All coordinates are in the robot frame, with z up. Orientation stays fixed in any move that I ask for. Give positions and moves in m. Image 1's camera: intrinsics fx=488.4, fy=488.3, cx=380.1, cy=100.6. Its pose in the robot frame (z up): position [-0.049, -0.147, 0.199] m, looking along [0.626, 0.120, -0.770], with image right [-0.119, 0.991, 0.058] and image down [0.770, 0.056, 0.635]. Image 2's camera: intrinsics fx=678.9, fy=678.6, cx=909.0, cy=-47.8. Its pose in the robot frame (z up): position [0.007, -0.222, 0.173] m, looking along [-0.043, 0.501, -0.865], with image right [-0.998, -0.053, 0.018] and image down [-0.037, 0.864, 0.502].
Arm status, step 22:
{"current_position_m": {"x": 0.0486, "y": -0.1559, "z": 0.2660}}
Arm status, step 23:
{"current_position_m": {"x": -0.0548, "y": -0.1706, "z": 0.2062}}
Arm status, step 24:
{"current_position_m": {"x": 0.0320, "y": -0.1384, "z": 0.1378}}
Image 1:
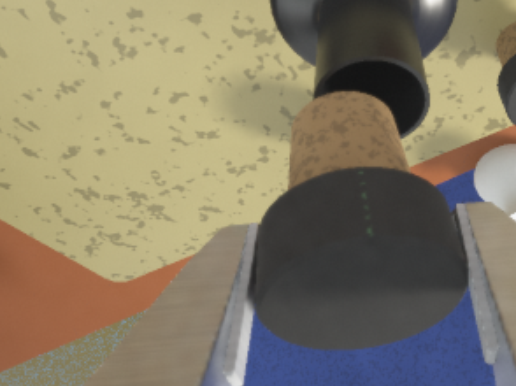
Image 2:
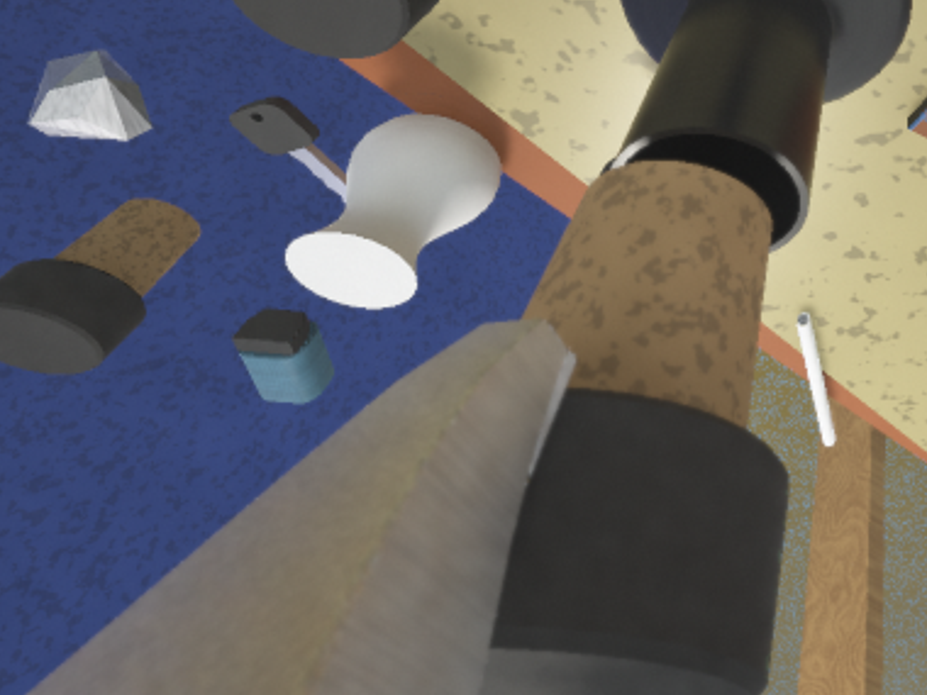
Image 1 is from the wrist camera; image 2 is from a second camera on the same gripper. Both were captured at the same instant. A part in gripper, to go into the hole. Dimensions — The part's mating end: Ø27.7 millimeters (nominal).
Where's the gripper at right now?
{"x": 0.0320, "y": -0.1384, "z": 0.1378}
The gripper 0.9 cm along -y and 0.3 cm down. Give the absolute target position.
{"x": 0.0320, "y": -0.1474, "z": 0.1348}
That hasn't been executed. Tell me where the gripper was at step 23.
{"x": -0.0548, "y": -0.1706, "z": 0.2062}
